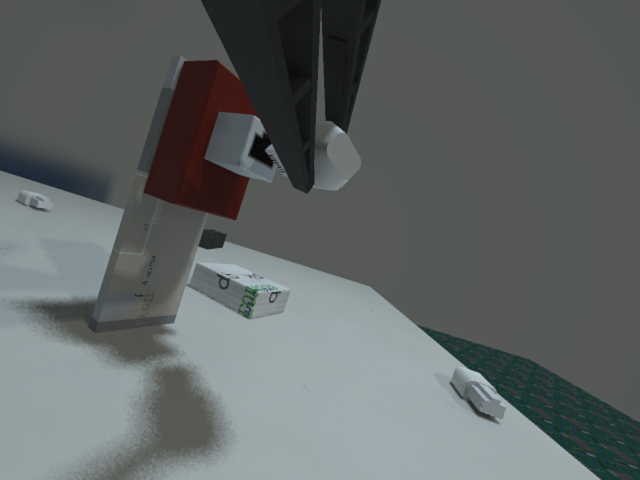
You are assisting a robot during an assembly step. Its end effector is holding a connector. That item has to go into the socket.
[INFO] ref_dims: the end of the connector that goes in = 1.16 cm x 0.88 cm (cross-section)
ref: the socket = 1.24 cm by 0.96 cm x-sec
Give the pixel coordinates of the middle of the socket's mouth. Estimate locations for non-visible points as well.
(264, 151)

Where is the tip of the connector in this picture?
(280, 157)

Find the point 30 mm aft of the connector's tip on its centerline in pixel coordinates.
(327, 157)

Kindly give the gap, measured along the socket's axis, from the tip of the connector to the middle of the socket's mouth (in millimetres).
5.6 mm

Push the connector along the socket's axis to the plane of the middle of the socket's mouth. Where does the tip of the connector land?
(269, 155)

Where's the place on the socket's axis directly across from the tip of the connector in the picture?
(275, 153)

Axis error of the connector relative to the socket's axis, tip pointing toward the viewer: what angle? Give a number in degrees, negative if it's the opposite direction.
-25

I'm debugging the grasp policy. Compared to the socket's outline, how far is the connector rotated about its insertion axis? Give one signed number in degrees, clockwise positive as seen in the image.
29°

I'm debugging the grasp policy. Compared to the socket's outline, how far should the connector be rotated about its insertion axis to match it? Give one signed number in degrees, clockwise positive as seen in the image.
-29°

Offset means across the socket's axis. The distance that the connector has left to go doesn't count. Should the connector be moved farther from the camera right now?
No

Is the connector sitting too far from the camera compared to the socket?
Yes

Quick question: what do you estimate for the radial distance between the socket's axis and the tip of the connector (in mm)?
3.2 mm
